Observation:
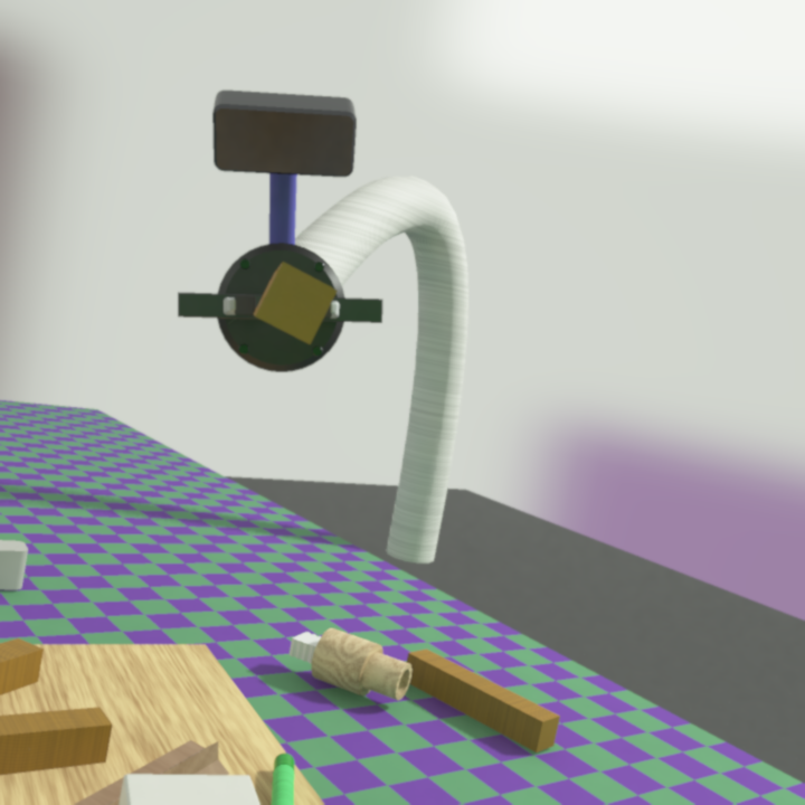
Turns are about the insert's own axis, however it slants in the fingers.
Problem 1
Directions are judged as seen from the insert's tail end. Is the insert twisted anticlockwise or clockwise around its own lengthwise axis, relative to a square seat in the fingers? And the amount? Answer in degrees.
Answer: anticlockwise, 25.7°
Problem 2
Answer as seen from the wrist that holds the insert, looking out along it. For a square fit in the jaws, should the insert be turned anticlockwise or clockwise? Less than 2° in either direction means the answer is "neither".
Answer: clockwise
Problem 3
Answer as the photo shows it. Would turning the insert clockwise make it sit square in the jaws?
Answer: no
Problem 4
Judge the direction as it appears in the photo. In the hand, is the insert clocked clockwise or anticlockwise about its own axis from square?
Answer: clockwise
